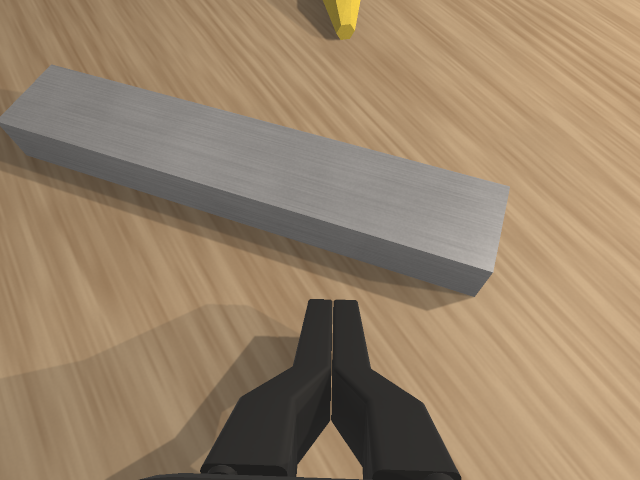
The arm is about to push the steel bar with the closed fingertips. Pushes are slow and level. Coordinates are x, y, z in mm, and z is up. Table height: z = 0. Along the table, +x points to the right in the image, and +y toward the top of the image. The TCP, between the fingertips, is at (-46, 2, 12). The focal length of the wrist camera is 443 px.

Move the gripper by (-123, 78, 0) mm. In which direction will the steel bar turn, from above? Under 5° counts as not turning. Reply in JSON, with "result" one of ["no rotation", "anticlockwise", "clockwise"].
{"result": "no rotation"}

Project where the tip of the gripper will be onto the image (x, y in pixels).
(18, 136)
